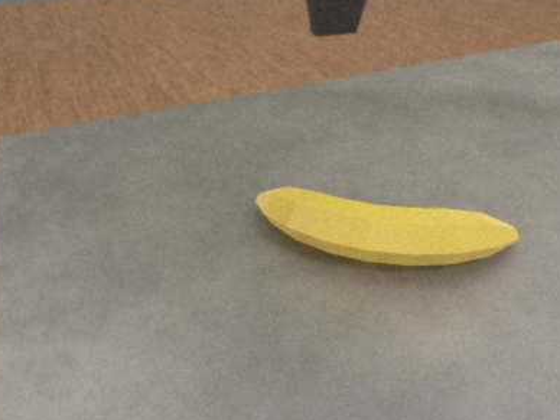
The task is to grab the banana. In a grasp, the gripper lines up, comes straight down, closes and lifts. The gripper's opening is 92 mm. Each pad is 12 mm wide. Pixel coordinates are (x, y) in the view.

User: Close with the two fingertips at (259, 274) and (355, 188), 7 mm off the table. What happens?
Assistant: It's held firmly, and lifts cleanly.
